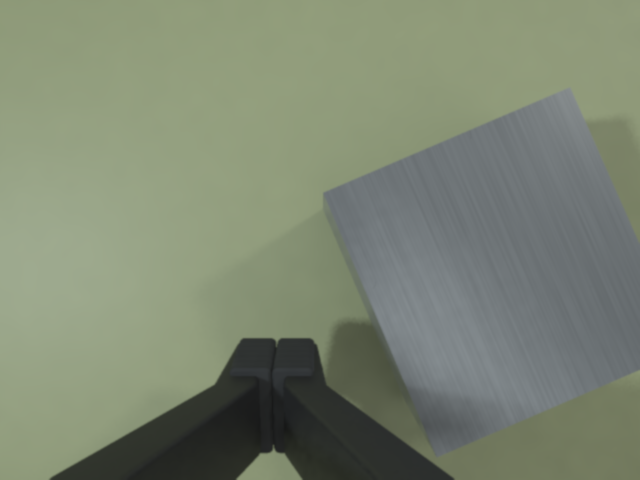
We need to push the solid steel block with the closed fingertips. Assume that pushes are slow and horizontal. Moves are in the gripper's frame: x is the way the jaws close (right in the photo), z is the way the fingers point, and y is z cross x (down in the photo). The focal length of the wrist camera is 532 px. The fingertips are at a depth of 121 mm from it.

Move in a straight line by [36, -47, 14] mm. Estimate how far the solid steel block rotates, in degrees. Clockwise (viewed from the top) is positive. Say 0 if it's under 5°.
40
